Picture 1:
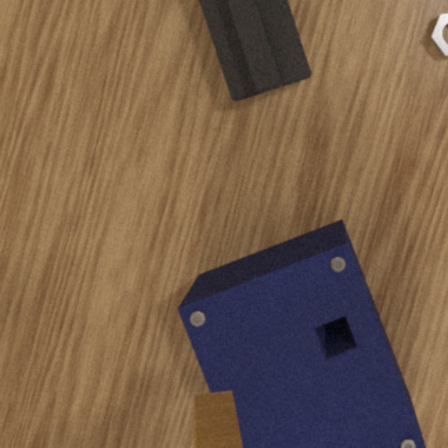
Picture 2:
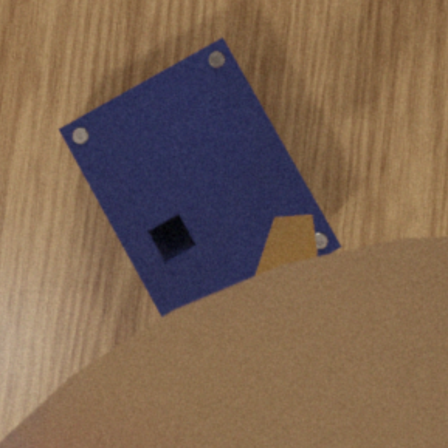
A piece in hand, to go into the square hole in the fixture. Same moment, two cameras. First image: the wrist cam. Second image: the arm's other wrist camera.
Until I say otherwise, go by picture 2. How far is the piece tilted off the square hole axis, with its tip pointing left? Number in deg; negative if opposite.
-12

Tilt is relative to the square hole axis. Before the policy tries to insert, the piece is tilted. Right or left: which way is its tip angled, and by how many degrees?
Right, 12 degrees

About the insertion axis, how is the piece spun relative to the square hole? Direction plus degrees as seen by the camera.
CW 22°

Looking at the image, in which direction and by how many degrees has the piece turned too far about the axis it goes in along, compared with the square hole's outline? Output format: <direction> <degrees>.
clockwise 22

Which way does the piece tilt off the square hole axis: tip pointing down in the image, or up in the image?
Up

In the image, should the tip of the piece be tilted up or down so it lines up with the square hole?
down

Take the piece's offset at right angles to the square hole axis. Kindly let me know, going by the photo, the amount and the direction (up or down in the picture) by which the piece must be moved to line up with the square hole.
Down, 8.7 mm

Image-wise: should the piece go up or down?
Down
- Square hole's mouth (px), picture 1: (335, 337)
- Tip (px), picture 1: (213, 411)
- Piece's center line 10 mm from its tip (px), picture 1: (215, 430)
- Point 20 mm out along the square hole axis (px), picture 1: (337, 366)
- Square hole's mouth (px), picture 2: (172, 238)
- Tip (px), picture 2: (295, 234)
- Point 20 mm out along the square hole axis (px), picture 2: (171, 251)
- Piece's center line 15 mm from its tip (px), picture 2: (292, 251)
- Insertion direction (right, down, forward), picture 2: [0.01, 0.06, 1.00]
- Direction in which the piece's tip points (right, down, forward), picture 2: [0.22, -0.04, 0.97]
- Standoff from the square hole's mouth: 37.8 mm
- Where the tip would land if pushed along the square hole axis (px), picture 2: (277, 211)
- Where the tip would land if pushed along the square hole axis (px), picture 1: (232, 349)
